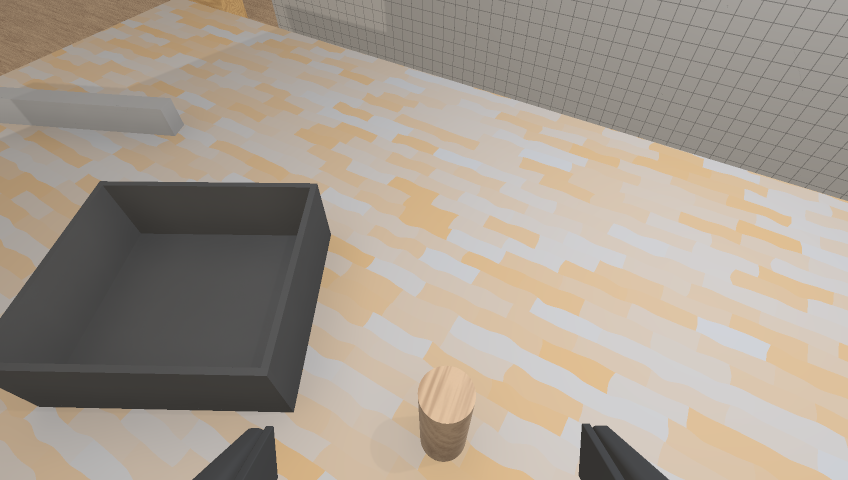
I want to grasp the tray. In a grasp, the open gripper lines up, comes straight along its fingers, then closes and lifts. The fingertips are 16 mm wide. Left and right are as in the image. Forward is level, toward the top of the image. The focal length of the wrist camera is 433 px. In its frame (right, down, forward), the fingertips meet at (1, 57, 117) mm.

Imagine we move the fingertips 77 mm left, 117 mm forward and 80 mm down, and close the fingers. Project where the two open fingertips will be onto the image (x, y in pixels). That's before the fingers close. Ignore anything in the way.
(226, 270) and (366, 269)

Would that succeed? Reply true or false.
true
